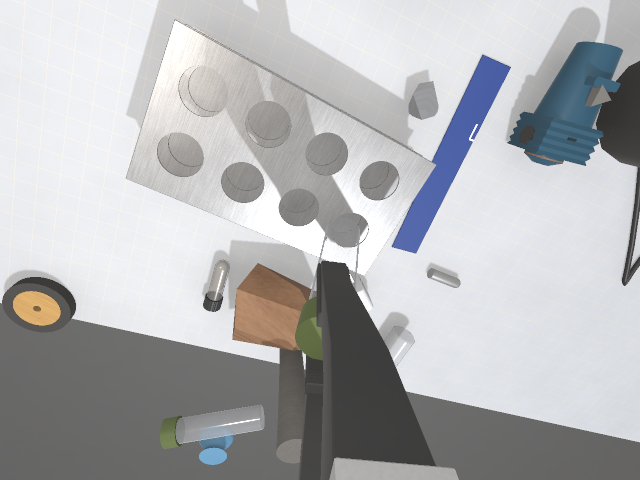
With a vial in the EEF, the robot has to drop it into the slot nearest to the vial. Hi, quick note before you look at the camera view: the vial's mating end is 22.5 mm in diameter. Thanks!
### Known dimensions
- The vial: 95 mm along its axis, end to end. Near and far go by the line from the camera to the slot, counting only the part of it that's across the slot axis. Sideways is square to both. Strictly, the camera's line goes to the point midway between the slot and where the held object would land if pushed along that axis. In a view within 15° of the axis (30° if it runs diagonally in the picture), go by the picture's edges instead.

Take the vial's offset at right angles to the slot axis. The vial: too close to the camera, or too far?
Too close
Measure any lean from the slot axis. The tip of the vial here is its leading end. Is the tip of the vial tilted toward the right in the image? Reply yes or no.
yes
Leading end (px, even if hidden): [343, 231]
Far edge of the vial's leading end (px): [348, 244]
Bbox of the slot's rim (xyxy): [330, 212, 368, 247]
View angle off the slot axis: 27 degrees
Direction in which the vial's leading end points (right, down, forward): [0.13, -0.51, 0.85]
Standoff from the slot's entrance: 2.6 mm
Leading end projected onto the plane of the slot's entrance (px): [342, 230]
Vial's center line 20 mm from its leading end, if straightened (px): [348, 245]
